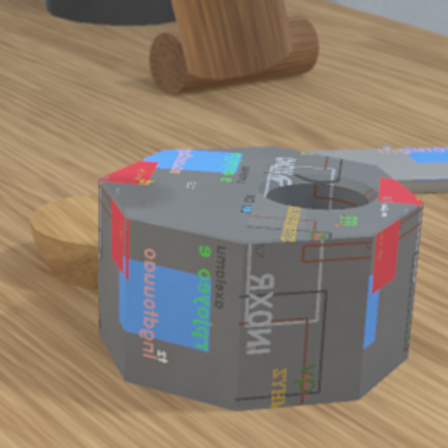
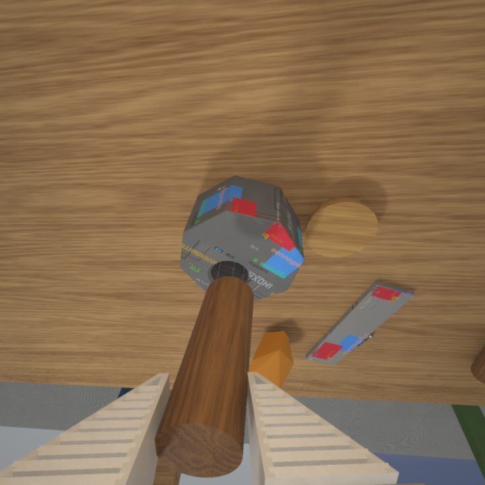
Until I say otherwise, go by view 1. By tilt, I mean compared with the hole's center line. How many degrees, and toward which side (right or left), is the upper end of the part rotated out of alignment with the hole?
14° to the left
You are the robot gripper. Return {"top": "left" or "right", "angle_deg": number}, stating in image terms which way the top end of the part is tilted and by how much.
{"top": "left", "angle_deg": 14}
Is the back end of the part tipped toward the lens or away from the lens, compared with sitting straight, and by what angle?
Toward the lens, 9°
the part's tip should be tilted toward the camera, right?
yes
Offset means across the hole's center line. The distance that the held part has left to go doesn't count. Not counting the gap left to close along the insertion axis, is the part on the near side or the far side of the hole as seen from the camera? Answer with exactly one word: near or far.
near
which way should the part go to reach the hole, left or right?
right
